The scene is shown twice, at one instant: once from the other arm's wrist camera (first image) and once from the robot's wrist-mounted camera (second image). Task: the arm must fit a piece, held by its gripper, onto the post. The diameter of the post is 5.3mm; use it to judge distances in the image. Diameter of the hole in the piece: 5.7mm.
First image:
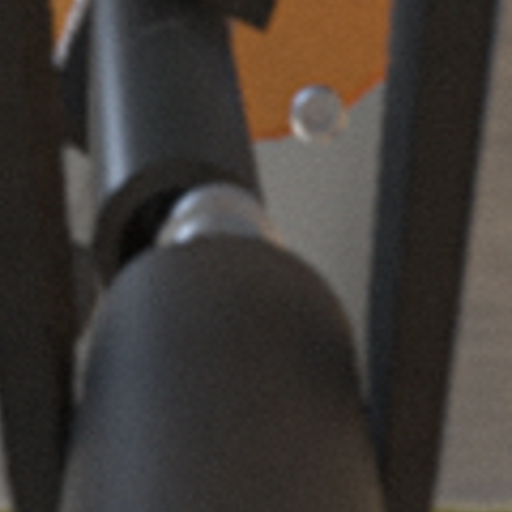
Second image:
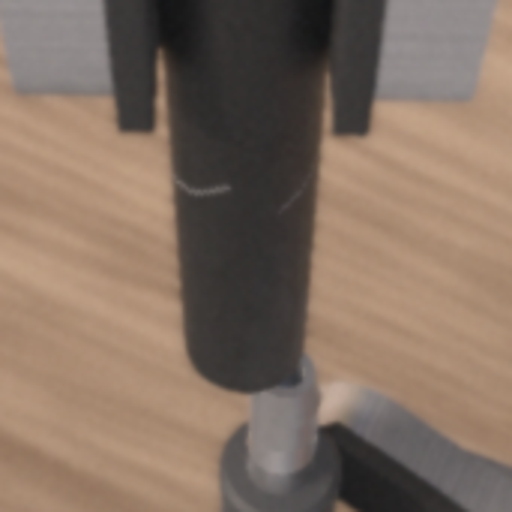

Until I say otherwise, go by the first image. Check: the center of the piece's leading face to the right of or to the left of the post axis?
Left
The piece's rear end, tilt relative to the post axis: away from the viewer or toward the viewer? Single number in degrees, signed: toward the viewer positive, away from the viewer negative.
1
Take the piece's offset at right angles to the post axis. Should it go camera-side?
Yes.
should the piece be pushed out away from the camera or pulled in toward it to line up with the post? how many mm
pulled in toward the camera, 2.5 mm
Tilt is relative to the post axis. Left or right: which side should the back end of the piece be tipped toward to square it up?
Right
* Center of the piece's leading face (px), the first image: [181, 254]
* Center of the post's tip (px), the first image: [221, 237]
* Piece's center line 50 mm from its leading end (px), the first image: [157, 5]
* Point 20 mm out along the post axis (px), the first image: [221, 119]
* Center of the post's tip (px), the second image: [286, 371]
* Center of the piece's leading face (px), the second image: [244, 339]
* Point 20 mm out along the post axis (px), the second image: [296, 218]
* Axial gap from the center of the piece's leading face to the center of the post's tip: 6.0 mm
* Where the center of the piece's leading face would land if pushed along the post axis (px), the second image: [244, 379]
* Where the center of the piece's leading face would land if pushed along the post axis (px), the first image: [179, 295]
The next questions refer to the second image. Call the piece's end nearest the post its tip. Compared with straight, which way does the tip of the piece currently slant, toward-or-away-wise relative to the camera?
Away from the camera
